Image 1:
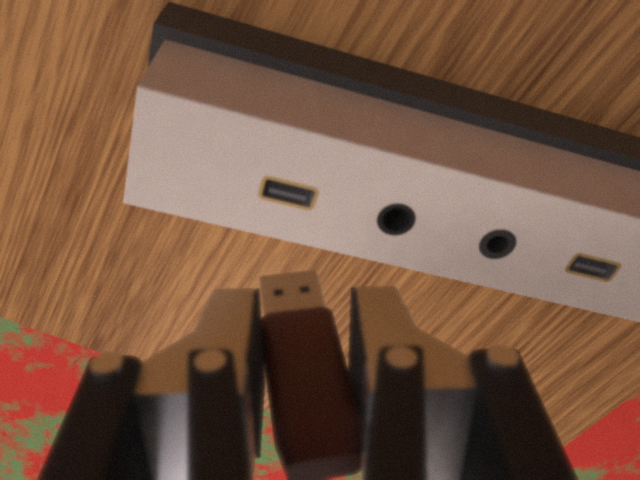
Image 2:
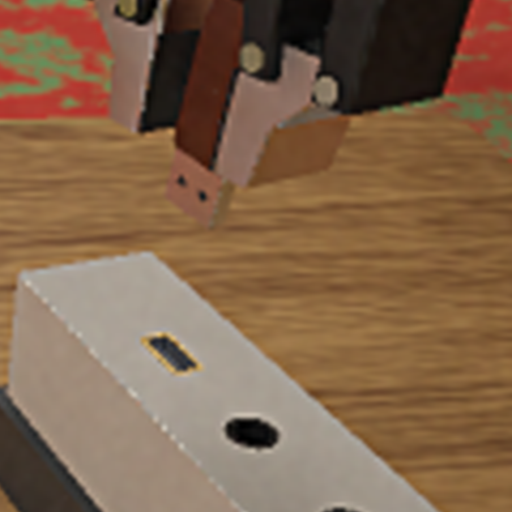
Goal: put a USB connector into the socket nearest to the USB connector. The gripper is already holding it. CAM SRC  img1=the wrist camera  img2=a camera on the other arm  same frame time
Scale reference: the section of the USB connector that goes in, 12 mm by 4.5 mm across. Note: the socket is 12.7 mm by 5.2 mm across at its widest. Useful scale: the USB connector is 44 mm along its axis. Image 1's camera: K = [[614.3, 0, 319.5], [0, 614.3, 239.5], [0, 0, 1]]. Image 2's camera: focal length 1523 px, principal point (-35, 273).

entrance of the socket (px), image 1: (288, 193)
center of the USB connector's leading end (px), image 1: (288, 280)
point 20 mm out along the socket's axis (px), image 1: (285, 241)
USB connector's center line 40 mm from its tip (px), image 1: (320, 448)
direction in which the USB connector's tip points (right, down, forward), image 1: [-0.17, -0.62, 0.77]
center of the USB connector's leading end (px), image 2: (193, 210)
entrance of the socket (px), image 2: (171, 353)
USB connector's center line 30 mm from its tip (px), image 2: (232, 70)
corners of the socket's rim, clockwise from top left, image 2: (143, 339), (166, 335), (199, 367), (176, 372)
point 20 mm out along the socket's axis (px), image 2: (184, 263)
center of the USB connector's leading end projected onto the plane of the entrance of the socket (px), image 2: (171, 357)
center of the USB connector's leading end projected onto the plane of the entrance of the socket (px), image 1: (293, 197)

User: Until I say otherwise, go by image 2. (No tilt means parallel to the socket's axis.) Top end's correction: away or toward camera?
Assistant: away

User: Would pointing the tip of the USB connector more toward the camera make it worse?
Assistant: No

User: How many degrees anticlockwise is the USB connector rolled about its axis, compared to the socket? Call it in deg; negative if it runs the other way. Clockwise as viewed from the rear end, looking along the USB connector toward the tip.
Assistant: 16.1

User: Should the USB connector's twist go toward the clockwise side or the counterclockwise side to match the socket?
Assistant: clockwise

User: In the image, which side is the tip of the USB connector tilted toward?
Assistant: Left

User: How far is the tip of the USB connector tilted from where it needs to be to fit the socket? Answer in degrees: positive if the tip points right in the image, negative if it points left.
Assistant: -6.0°

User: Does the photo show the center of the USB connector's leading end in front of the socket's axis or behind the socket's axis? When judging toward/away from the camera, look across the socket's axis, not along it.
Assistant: in front

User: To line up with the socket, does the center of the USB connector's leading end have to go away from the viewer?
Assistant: yes

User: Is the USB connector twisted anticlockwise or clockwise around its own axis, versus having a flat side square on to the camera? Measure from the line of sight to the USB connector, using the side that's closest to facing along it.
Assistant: clockwise
